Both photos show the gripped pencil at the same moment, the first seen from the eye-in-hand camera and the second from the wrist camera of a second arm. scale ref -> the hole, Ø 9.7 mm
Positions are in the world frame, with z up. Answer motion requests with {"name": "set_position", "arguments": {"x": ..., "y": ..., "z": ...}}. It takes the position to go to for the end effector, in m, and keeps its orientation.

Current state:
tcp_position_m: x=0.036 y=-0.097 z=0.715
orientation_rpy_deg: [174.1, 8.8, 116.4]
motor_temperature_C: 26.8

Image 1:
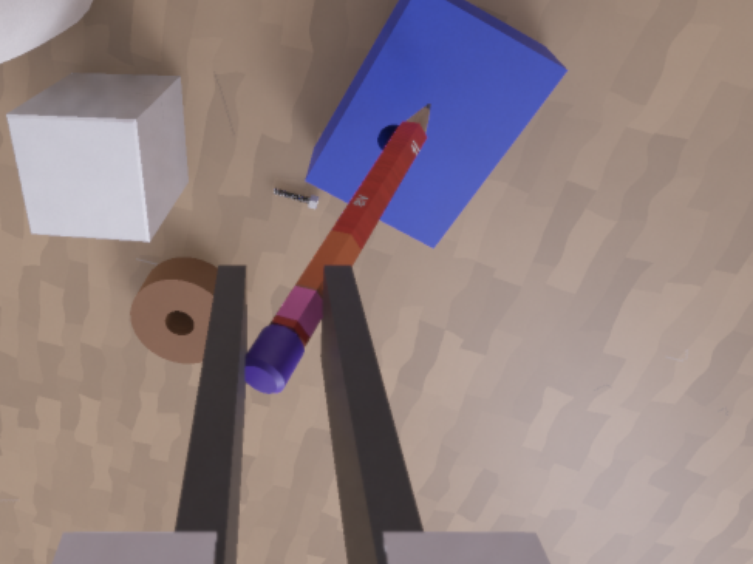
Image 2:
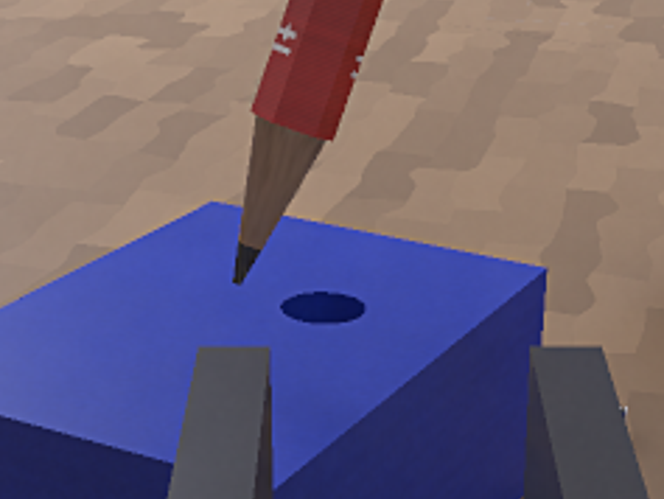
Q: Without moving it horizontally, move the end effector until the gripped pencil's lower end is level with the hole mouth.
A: {"name": "set_position", "arguments": {"x": 0.036, "y": -0.097, "z": 0.707}}
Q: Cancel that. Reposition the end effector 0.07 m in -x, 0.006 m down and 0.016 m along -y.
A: {"name": "set_position", "arguments": {"x": -0.034, "y": -0.113, "z": 0.709}}
